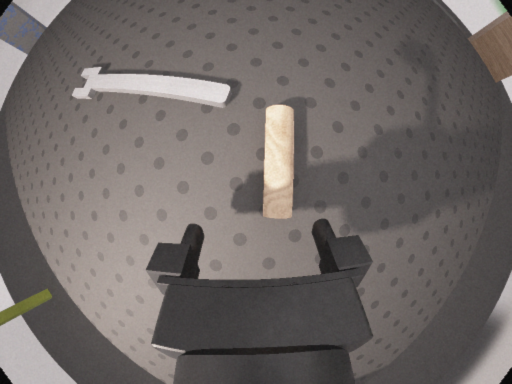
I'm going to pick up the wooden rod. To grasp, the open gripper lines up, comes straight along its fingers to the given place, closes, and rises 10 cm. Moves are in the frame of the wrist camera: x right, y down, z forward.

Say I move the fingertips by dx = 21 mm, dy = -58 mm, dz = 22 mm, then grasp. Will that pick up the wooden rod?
Yes.
